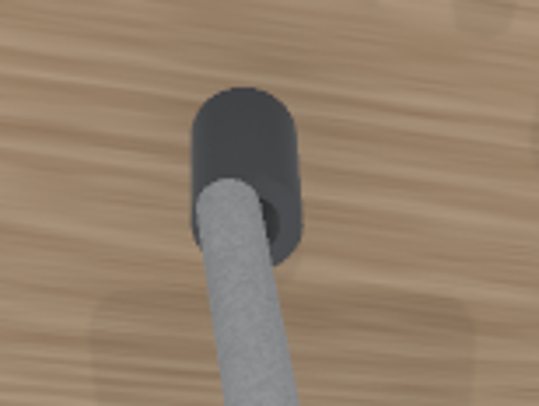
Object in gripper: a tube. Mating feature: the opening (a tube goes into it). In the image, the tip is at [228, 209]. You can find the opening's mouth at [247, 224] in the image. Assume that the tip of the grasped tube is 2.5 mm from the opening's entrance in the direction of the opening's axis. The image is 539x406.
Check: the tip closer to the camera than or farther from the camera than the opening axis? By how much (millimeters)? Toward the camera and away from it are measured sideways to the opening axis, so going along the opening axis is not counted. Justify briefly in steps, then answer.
Tip at [228, 209], opening at [247, 224]
Gap along the axis ≈ 2.5 mm
Pushed straight in, it lands at [228, 198]
Its miss has a component of 26.0 px closer to the camera
Scale that way ≈ 6.09 px/mm
Offset = 26.0 / 6.09 = 4.3 mm
=> closer, 4.3 mm

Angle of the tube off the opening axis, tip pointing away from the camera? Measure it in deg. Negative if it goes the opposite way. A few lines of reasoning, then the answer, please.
Tip at [228, 209]
30 mm back along its center line: [249, 334]
If it were straight, that would be at [231, 345]
The difference has a component of 10.4 px closer to the camera
At about 6.22 px/mm, that's 10.4 / 6.22 = 1.7 mm
Its back end leans asin(1.7 / 30) = 3° that way, so its tip points farther from the camera
=> 3

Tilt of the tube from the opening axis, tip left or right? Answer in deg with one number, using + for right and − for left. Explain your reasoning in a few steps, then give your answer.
Tip at [228, 209]
30 mm back along its center line: [249, 334]
If it were straight, that would be at [231, 345]
The difference has a component of 18.4 px right
At about 7.65 px/mm, that's 18.4 / 7.65 = 2.4 mm
Its back end leans asin(2.4 / 30) = 5° that way, so its tip points left
=> -5

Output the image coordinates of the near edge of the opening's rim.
[246, 194]

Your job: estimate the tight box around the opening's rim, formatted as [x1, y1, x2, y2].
[214, 194, 280, 253]

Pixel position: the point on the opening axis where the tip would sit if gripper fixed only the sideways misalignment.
[247, 234]
